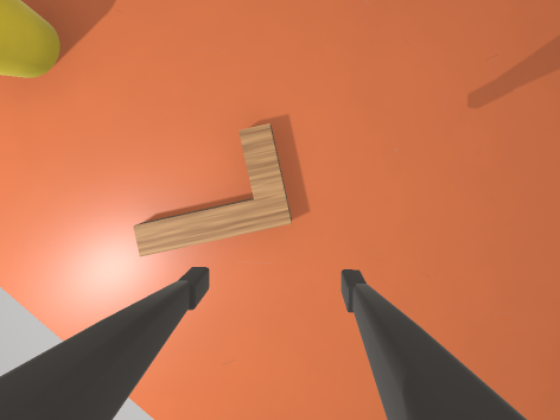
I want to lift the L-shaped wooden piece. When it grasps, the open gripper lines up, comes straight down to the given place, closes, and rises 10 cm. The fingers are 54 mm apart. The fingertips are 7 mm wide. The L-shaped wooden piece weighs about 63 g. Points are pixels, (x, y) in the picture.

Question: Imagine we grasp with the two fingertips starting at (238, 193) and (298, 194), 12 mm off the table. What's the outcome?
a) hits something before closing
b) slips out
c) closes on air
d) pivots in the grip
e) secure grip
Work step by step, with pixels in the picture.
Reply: Way in: clear.
The fingers overlap it by 6 mm from their tips.
Width at the pads: 30 mm
Once gripped, the pads press on it about 15° from head-on.
Weight: about 63 g
Center of mass: (230, 203), 39 mm horizontally from the middle of where it's gripped
The pads can hold that.
Answer: e
